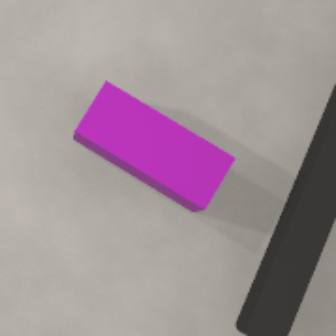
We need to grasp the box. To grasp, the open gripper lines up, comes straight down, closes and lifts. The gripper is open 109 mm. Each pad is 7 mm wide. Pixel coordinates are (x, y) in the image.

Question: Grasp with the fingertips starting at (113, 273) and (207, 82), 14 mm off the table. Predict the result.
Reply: It's held firmly, and lifts cleanly.
